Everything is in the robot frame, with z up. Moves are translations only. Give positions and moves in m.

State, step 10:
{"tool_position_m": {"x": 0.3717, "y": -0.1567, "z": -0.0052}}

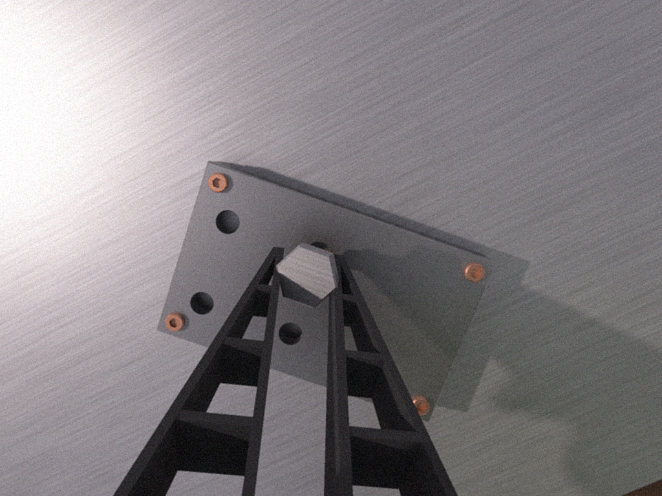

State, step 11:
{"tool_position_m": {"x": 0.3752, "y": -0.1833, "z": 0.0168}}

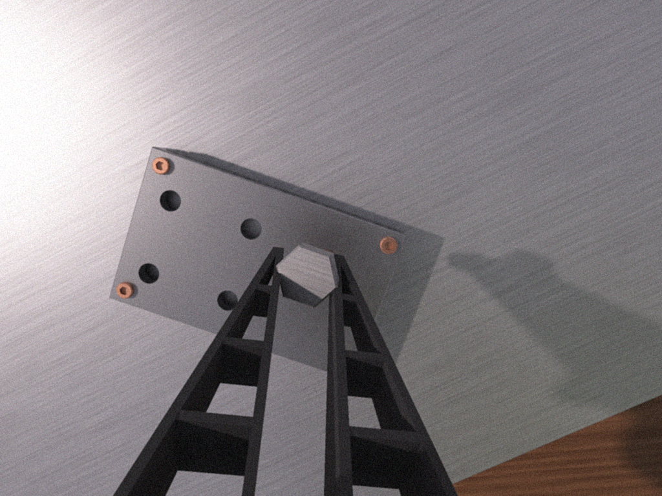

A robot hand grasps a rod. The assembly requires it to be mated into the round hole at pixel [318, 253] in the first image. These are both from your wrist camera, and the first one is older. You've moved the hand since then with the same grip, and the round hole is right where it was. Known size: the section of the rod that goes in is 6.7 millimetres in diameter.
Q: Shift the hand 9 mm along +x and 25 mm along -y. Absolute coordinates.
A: {"x": 0.3842, "y": -0.2083, "z": 0.0168}
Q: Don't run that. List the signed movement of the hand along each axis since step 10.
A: {"x": 0.0035, "y": -0.0266, "z": 0.0220}
